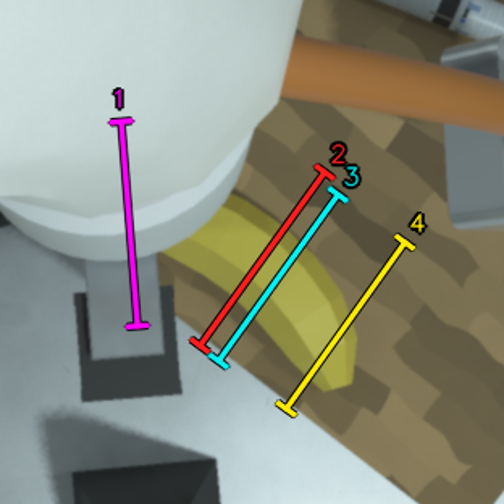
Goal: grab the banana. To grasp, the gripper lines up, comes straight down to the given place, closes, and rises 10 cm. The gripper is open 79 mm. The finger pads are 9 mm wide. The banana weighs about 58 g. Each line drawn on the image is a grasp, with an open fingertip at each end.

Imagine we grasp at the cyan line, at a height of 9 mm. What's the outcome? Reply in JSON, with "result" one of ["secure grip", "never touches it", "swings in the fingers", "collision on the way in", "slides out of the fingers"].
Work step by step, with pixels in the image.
Open fingertips: (218, 361) and (337, 194)
Way in: clear.
The fingers overlap it by 19 mm from their tips.
Width at the pads: 33 mm
Once gripped, the pads press on it about 10° from head-on.
Weight: about 58 g
Center of mass: (249, 267), 13 mm horizontally from the middle of where it's gripped
The pads can hold that.
Answer: {"result": "secure grip"}
